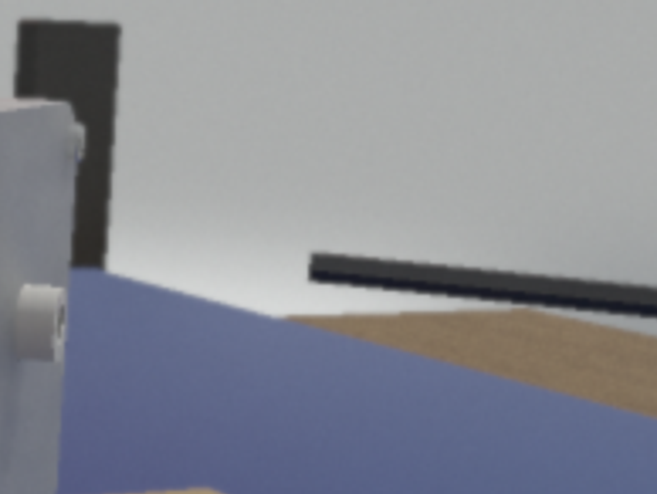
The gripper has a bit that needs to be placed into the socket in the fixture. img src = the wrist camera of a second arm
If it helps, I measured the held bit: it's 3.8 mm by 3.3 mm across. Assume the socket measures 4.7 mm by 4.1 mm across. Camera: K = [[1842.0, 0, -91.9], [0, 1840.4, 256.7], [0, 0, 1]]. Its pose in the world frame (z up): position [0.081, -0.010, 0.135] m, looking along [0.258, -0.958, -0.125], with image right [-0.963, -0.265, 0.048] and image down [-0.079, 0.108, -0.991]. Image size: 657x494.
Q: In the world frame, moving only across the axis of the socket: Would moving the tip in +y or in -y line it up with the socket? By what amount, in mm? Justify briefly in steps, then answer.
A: Move down in the image ≈ 9.3 mm, along [0.00, 0.14, -0.99]
Move away from the camera ≈ 1.4 mm, along [0.00, -0.99, -0.14]
y: 9.3 × 0.14 + 1.4 × -0.99 = -0.1 mm
=> -y, 0.1 mm
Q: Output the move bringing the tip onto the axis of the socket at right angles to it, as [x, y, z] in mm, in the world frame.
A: [0.0, -0.1, -9.4]
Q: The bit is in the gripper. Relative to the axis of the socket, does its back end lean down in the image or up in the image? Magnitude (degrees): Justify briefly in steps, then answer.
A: Tip at [308, 266]
30 mm back along its center line: [584, 294]
If it were straight, that would be at [585, 288]
The difference has a component of 6.5 px down in the image
At about 9.03 px/mm, that's 6.5 / 9.03 = 0.7 mm
Its back end leans asin(0.7 / 30) = 1° that way, so its tip points up in the image
=> down, 1°
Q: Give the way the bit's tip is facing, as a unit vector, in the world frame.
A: [1.00, 0.03, 0.03]
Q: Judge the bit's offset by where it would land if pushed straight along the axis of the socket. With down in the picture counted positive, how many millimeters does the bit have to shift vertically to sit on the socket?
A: 9.3 mm
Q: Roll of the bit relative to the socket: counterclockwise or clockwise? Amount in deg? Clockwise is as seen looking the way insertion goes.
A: Unclear from this view: probably between 37° clockwise and 10° counterclockwise. I'd look again from closer, or from another side.
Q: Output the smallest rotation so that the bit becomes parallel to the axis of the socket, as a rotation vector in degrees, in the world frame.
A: [0, 2, -2]
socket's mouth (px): [60, 325]
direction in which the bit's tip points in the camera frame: [-0.97, -0.10, 0.23]
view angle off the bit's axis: 89°
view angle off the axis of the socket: 80°
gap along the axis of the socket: 28.4 mm
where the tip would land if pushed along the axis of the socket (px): [65, 247]
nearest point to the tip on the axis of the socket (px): [302, 347]
